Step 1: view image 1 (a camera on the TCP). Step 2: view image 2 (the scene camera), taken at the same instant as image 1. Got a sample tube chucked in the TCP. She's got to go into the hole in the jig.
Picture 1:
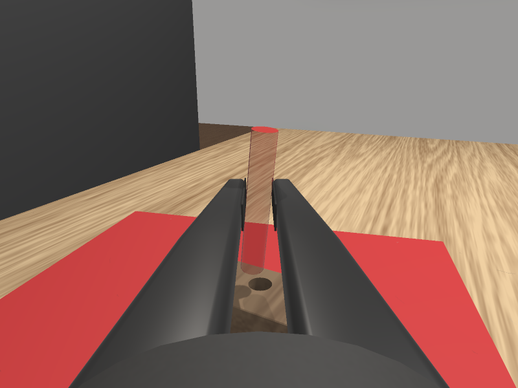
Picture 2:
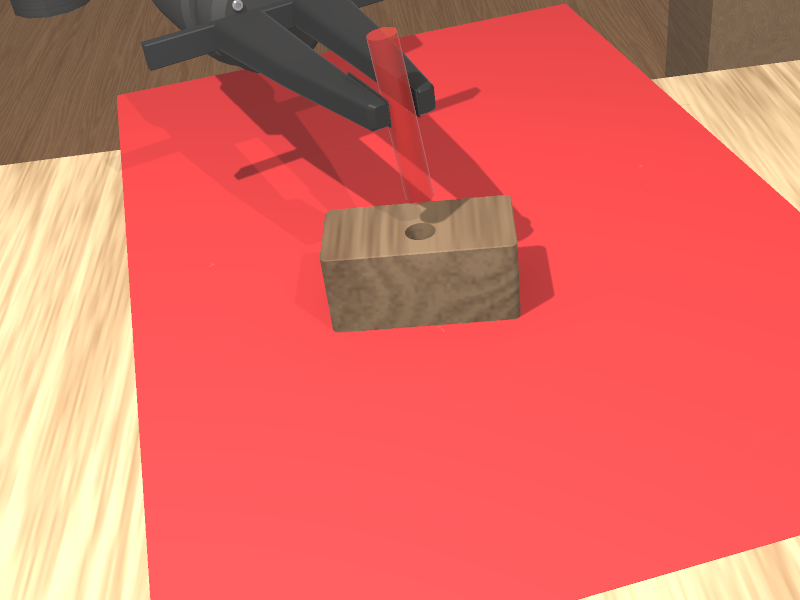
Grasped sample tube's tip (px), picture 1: (251, 268)
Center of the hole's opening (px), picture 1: (260, 283)
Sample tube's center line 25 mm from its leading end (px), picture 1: (256, 223)
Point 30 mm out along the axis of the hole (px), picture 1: (260, 231)
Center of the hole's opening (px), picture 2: (420, 231)
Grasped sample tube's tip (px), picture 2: (420, 197)
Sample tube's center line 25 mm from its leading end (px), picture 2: (407, 143)
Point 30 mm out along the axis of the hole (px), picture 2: (412, 166)
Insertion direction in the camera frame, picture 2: [0.11, 0.79, 0.60]
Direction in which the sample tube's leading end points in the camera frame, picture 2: [0.21, 0.79, 0.58]
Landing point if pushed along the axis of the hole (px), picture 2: (423, 222)
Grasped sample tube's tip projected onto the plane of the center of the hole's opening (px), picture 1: (252, 289)
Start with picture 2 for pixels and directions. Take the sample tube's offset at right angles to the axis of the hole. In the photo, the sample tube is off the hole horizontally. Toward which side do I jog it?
The left side
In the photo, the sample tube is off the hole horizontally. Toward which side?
The right side
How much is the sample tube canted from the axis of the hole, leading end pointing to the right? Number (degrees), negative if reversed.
6
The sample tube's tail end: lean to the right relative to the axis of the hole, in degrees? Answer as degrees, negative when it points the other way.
-6
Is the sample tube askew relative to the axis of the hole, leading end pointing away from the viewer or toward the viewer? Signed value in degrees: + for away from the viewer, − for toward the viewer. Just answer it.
-1
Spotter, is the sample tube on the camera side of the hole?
No
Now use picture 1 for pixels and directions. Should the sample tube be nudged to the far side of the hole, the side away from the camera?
Yes
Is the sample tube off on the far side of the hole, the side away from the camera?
No
